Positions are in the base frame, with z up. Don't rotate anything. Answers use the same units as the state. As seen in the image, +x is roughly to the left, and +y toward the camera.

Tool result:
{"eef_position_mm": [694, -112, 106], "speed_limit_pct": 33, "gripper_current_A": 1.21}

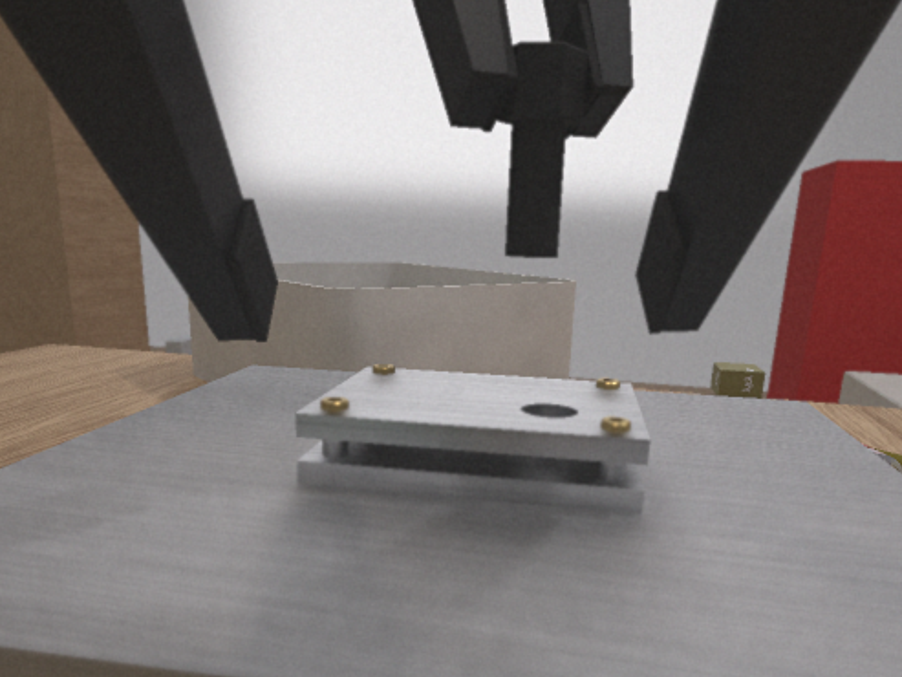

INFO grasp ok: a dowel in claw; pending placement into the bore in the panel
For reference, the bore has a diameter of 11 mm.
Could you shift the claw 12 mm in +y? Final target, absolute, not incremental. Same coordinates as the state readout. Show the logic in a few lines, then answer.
Now at [694, -112, 106]
Move by [0, 12, 0]
x: 694 + 0 = 694
y: -112 + 12 = -100
z: 106 + 0 = 106
Final answer: [694, -100, 106]
